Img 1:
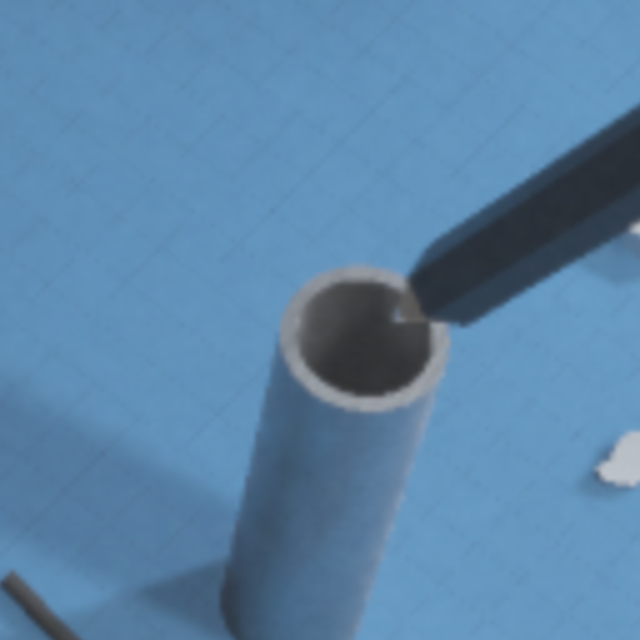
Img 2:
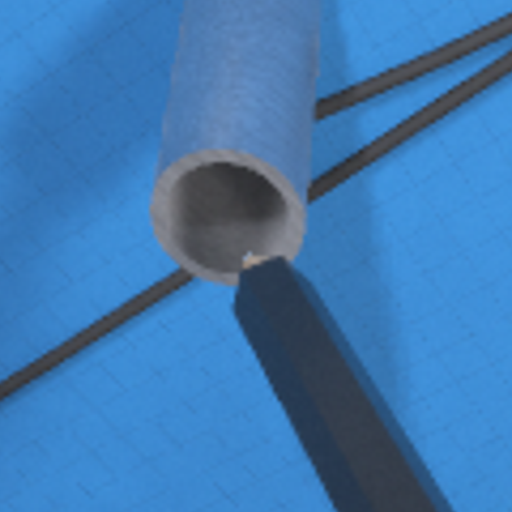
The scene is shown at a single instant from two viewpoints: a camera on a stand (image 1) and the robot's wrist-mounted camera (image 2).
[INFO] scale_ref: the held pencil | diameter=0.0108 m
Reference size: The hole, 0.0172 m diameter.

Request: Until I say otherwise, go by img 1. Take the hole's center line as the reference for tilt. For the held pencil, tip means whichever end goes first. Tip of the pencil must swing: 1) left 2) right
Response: 2
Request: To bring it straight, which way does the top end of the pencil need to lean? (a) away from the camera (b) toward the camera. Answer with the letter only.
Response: a
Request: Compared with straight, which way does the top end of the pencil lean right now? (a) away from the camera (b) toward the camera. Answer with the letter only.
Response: b
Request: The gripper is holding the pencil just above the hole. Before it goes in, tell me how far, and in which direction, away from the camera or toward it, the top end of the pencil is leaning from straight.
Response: 7 degrees, toward the camera
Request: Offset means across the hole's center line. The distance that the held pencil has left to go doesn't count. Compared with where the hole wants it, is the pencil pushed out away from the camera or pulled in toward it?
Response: Pulled in
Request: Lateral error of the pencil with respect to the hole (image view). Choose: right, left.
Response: Right
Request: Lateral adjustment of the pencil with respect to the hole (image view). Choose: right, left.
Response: Left
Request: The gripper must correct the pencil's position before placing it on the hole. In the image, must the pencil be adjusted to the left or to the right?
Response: To the left
